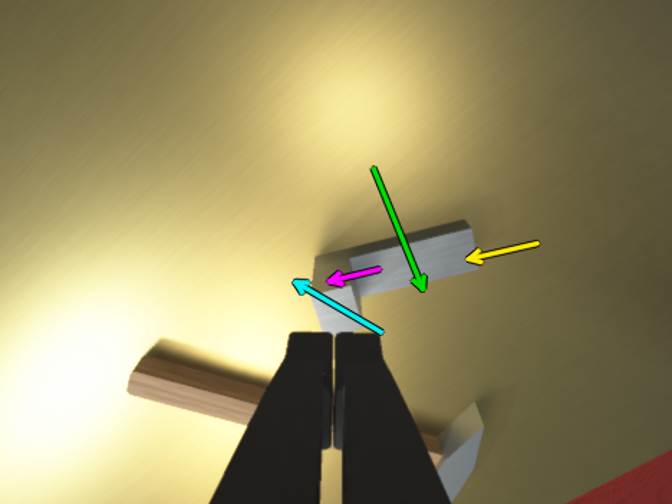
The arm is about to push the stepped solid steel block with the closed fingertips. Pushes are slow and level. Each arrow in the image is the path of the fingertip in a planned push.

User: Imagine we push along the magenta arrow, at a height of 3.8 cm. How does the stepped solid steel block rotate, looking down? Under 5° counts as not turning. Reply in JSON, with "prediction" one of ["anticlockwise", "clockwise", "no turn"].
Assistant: {"prediction": "anticlockwise"}

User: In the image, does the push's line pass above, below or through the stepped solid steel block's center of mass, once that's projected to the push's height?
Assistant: Above it

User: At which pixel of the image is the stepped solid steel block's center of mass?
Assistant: (376, 273)

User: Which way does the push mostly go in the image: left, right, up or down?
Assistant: left
